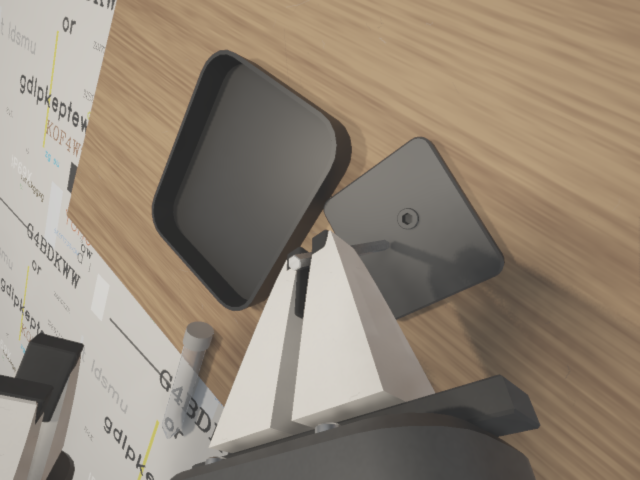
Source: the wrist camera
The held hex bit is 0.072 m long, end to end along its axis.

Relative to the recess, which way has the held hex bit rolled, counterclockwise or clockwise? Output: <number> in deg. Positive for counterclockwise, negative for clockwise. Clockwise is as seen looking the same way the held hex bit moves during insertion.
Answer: 0
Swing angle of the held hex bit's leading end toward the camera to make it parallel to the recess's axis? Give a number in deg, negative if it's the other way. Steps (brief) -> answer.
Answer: Leading end at (385, 244)
50 mm back along its center line: (330, 255)
If it were straight, that would be at (337, 260)
The difference has a component of 5.5 px away from the camera
At about 2.39 px/mm, that's 5.5 / 2.39 = 2.3 mm
Its rear end leans asin(2.3 / 50) = 3° that way, so its leading end points toward the camera
Answer: -3
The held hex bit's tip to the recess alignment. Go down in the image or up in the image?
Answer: Up
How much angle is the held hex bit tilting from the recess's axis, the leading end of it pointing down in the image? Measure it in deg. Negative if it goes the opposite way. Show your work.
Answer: Leading end at (385, 244)
50 mm back along its center line: (330, 255)
If it were straight, that would be at (337, 260)
The difference has a component of 6.0 px up in the image
At about 2.75 px/mm, that's 6.0 / 2.75 = 2.2 mm
Its rear end leans asin(2.2 / 50) = 3° that way, so its leading end points down in the image
Answer: 3
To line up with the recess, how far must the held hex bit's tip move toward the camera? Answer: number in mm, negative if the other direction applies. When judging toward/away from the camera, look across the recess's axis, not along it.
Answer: 12.5
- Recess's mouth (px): (407, 218)
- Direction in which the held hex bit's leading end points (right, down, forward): [0.55, -0.07, 0.83]
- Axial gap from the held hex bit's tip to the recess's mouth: 4.1 mm
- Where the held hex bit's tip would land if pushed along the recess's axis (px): (388, 243)
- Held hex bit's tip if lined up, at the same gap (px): (404, 219)
